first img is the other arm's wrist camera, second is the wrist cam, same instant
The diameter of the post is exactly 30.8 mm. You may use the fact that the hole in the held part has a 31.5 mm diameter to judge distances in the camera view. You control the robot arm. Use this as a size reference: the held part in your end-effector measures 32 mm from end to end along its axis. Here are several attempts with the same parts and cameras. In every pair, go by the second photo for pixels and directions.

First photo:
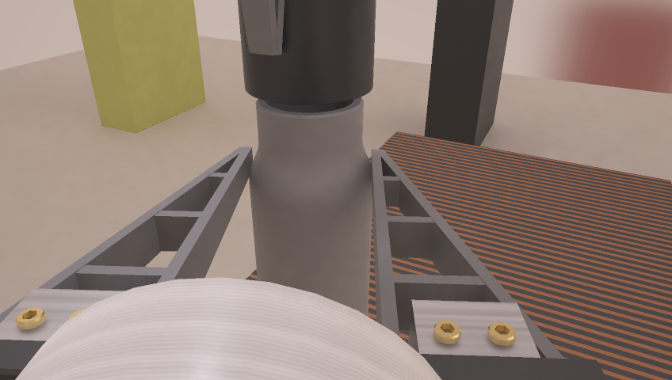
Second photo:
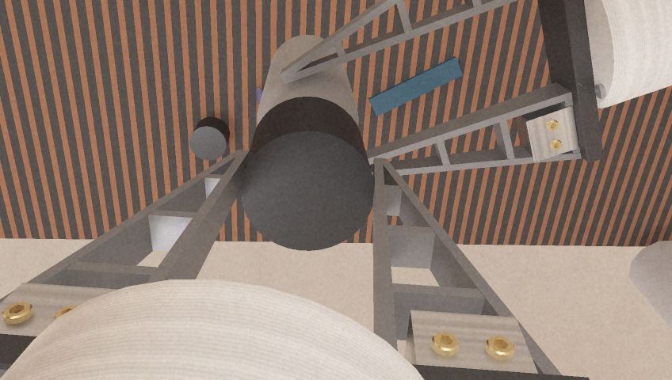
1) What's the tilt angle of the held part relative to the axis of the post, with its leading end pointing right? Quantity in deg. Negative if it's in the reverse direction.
0

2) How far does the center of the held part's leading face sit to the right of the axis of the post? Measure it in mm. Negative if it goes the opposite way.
-0.2
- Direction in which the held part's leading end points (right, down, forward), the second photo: [-0.05, -0.44, 0.89]
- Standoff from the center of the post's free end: 3.6 mm

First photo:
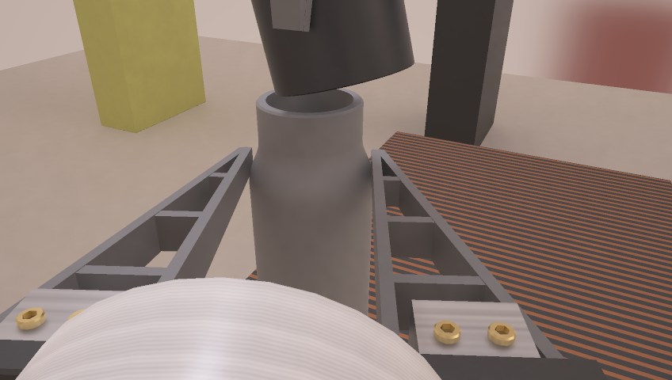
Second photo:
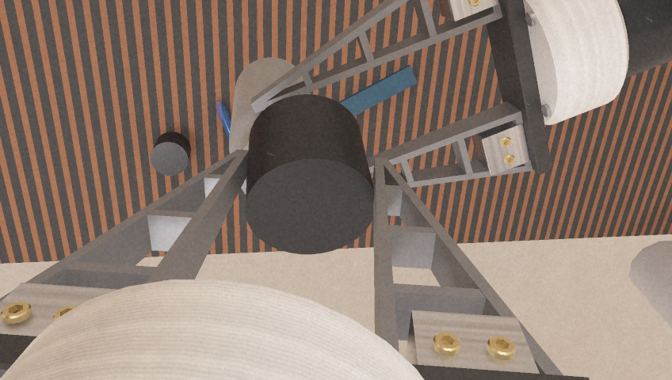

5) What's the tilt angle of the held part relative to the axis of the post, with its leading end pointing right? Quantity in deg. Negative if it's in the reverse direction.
5

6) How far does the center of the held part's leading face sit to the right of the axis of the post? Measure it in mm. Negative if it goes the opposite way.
9.7
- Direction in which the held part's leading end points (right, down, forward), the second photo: [-0.10, -0.66, 0.75]
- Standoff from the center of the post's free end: 9.2 mm

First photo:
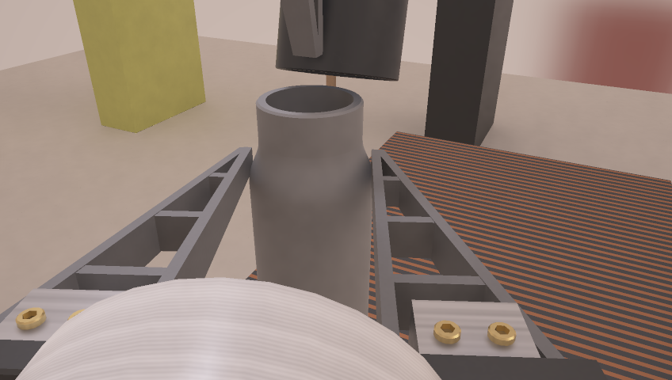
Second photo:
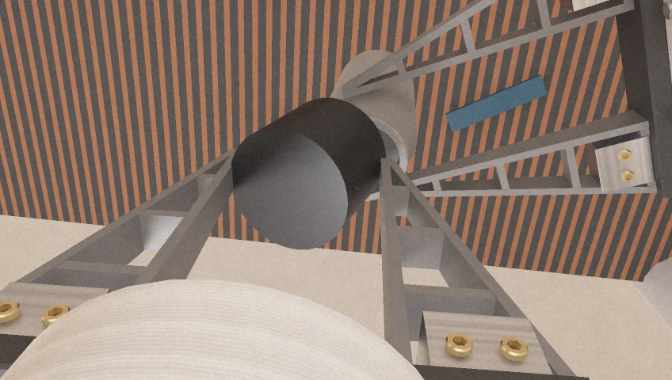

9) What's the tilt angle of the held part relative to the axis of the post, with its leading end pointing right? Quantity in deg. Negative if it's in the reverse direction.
16

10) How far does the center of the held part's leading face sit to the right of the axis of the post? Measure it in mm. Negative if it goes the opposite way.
-9.9
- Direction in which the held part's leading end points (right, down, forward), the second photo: [0.40, -0.40, 0.83]
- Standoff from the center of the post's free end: 5.2 mm
